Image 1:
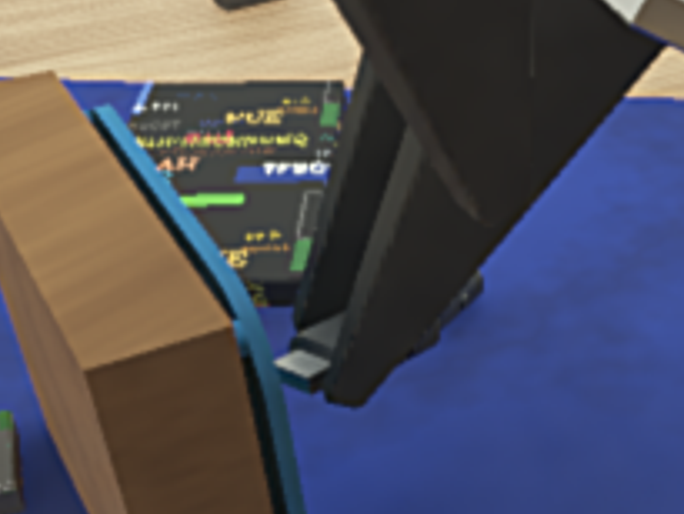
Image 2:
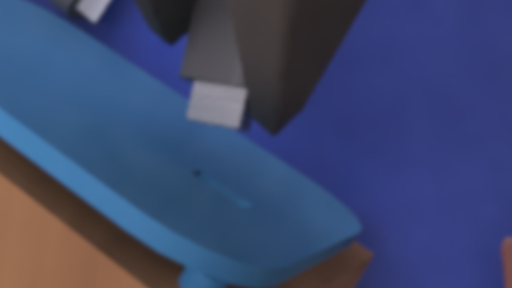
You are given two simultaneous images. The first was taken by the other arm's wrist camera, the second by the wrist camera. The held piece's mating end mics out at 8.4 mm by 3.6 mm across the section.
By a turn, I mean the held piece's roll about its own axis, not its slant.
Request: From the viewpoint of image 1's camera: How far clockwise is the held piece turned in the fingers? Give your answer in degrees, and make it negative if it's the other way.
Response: -11
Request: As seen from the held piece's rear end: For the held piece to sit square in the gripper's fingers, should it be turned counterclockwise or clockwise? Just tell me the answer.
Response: Counterclockwise
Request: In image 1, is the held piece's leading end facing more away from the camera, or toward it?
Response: Toward
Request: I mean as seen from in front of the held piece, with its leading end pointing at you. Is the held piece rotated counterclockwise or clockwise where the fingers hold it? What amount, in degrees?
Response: 11° counterclockwise
